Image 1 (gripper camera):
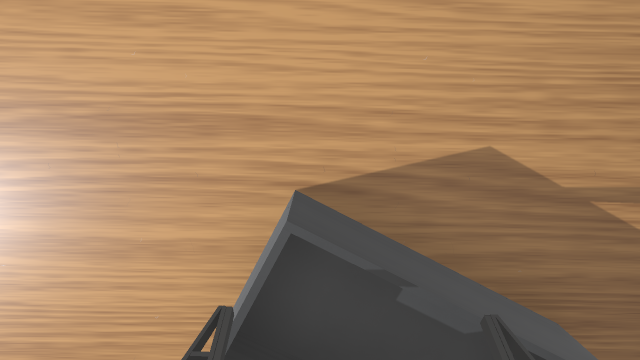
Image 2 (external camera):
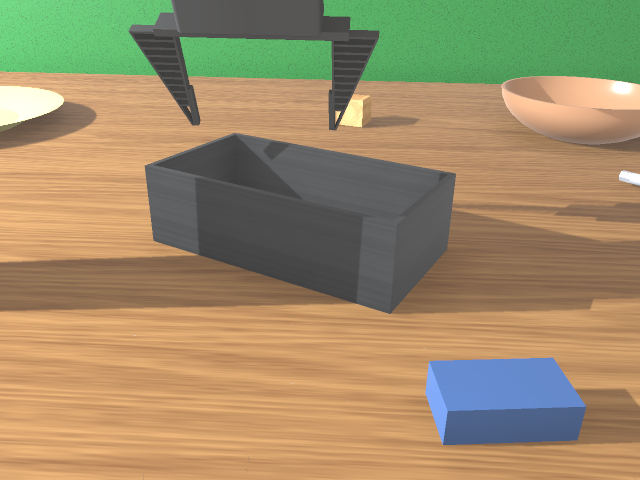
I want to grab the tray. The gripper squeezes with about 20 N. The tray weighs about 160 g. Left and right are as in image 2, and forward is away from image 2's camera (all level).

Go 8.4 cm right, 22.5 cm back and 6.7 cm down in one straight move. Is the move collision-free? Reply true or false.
false
